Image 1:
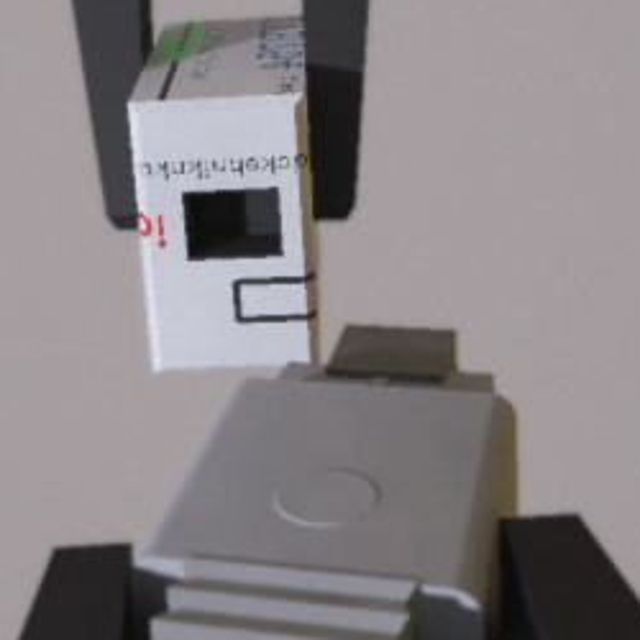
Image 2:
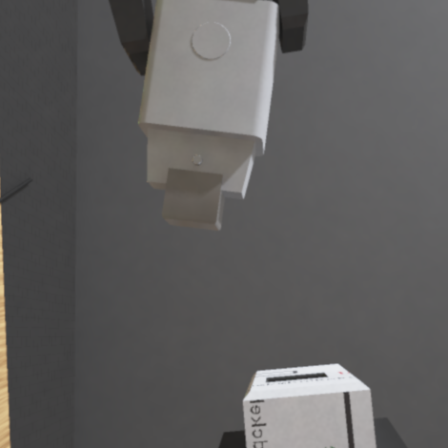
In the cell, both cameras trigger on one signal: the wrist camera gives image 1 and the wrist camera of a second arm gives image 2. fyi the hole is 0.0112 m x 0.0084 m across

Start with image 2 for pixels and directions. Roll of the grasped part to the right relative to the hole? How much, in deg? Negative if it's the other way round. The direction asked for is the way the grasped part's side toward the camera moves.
0.0

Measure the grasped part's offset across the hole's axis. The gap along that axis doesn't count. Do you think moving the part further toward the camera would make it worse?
No

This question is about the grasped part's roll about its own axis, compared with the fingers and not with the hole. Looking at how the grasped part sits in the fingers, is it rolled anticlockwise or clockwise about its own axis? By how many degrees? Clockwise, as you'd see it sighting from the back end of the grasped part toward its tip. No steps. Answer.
0.0°

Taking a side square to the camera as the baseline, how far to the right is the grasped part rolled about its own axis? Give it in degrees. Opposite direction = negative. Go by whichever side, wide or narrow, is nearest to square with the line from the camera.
-10.3

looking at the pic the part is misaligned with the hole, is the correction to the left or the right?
to the right

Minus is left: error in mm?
-18 mm

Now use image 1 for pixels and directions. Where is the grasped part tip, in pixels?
[402, 362]

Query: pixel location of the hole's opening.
[232, 224]

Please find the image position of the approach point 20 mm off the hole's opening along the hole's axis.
[222, 290]

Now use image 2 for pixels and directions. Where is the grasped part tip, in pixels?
[191, 224]

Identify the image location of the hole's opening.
[296, 377]

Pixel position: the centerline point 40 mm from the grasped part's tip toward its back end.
[217, 40]

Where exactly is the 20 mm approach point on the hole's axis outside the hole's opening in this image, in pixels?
[287, 275]

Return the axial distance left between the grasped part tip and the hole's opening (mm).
33 mm

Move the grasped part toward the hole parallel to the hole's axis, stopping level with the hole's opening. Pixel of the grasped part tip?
[203, 383]

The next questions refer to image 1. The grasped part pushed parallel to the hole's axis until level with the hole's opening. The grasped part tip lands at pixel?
[387, 242]
